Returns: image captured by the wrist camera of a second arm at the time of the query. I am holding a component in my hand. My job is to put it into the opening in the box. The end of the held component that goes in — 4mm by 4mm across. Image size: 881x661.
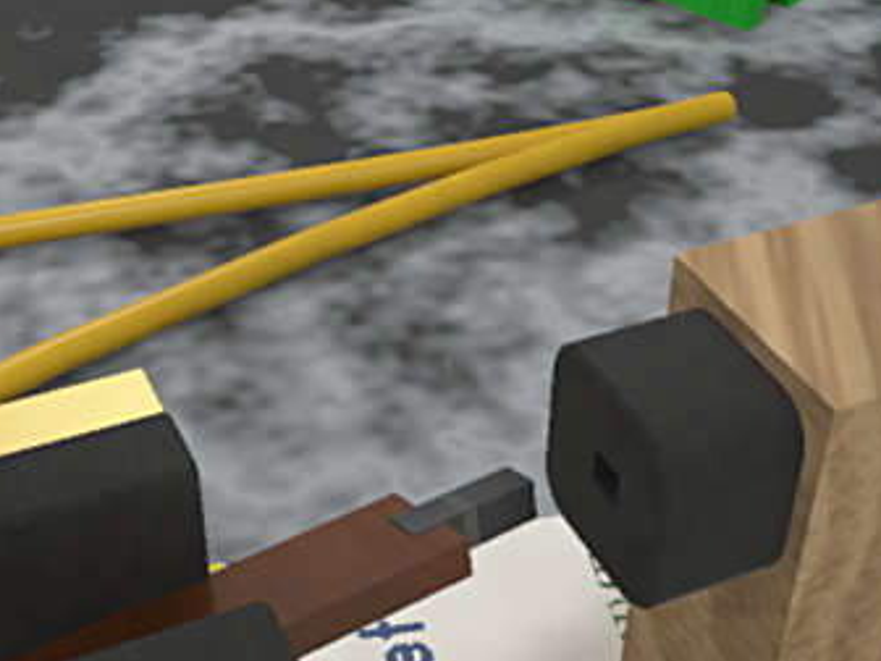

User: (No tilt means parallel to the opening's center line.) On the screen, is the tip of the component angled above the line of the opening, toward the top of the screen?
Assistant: Yes
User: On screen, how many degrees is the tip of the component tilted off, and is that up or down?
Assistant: 6°, up
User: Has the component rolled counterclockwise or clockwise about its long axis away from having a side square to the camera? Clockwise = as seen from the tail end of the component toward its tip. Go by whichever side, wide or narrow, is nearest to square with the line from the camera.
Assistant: clockwise
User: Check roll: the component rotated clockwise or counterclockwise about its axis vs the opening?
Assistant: counterclockwise
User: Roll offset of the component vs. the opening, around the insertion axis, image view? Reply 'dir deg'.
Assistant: ccw 15
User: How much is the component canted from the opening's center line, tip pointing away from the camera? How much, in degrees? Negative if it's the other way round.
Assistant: 8
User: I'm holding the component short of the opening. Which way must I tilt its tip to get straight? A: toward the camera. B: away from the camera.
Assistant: A
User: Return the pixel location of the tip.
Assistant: (522, 491)
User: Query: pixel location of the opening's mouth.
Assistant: (605, 479)
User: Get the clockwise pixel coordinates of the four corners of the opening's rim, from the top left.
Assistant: (595, 447), (619, 476), (615, 512), (591, 482)
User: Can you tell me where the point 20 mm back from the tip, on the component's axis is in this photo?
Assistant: (328, 580)
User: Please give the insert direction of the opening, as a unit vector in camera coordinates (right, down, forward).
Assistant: [0.91, -0.26, 0.33]
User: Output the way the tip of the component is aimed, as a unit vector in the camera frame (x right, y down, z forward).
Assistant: [0.82, -0.34, 0.46]
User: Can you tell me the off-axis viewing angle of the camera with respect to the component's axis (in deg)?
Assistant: 61 degrees
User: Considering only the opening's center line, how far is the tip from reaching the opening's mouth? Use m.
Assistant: 0.0077 m
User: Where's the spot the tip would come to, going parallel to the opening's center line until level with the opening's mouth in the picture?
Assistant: (599, 467)
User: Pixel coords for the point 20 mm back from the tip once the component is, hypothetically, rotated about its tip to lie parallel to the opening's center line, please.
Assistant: (309, 558)
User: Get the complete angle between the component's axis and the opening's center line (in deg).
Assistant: 10 degrees
